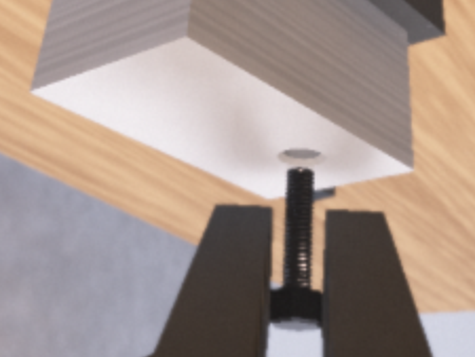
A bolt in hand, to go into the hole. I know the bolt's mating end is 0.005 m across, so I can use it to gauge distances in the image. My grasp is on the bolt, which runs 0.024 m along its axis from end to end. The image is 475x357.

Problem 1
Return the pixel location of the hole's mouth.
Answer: [301, 157]

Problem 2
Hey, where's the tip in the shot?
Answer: [300, 171]

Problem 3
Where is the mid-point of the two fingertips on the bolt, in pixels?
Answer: [297, 265]

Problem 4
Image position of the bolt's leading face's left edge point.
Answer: [286, 171]

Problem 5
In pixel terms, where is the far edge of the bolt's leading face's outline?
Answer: [300, 176]

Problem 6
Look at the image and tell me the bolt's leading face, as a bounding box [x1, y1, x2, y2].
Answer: [286, 167, 314, 176]

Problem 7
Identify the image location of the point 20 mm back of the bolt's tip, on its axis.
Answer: [296, 299]

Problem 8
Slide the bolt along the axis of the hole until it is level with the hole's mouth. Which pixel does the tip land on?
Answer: [300, 163]

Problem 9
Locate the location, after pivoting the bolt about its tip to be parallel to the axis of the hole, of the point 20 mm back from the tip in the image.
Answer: [296, 299]

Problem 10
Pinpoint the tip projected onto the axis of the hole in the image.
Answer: [301, 166]

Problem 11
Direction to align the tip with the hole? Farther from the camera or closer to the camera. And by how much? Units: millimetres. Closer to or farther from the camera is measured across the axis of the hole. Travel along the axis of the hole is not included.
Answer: closer, 3 mm

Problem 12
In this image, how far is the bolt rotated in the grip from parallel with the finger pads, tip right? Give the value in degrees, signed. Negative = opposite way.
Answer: 0
